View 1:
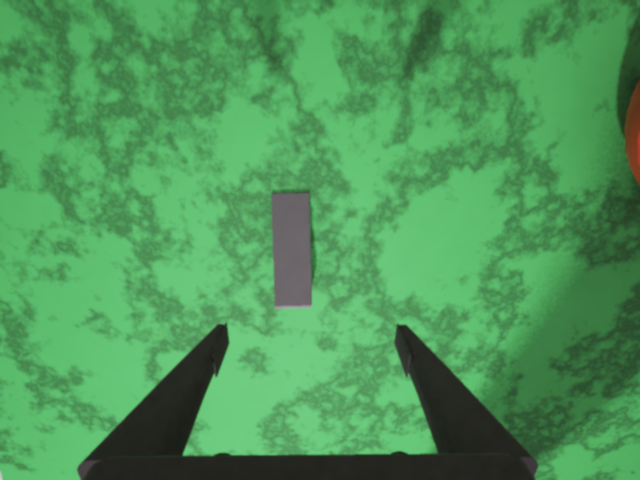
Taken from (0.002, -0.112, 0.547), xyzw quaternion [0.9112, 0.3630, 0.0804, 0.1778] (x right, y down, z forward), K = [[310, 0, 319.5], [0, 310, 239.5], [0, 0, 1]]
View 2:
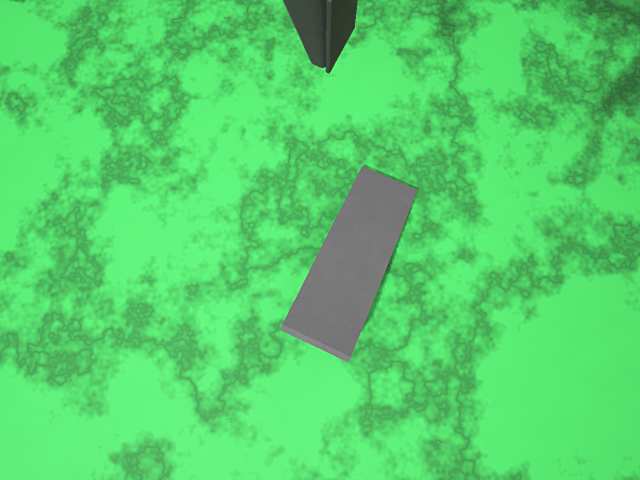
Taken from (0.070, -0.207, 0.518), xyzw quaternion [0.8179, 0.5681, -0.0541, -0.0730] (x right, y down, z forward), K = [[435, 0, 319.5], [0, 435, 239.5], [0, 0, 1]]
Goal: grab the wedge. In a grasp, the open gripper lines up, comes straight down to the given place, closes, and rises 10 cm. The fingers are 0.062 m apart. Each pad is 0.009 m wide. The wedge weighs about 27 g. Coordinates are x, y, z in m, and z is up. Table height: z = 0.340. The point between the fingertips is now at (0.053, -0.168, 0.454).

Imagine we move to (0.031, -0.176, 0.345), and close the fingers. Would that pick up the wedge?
Yes

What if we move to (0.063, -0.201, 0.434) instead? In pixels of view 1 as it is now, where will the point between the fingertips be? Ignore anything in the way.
(280, 357)

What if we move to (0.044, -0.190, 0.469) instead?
(246, 387)
